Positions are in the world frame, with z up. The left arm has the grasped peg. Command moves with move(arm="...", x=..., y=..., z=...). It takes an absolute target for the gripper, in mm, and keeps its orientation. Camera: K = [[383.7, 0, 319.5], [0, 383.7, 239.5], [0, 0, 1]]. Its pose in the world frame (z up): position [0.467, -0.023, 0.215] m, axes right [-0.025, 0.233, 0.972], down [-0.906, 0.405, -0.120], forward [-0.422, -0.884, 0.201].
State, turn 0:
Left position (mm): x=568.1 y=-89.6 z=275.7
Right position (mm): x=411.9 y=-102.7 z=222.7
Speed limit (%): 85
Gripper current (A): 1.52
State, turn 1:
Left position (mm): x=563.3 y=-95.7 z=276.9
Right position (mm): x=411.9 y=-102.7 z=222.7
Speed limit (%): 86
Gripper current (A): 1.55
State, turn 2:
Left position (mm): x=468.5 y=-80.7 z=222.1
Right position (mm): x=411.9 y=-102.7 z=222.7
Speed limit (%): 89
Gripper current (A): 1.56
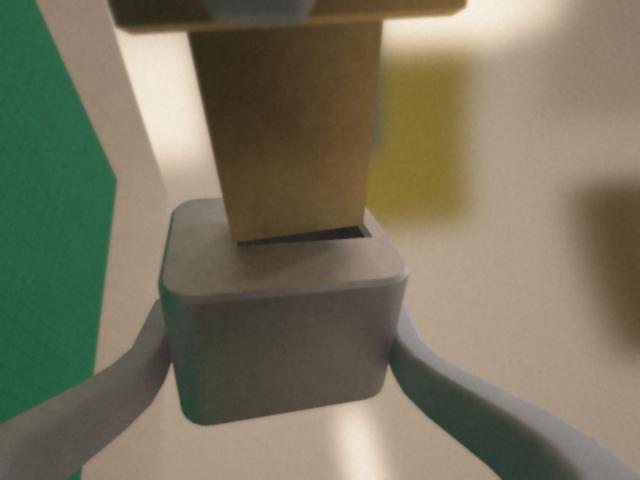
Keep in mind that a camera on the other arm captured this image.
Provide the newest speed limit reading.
89%
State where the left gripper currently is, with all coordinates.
x=468.5 y=-80.7 z=222.1
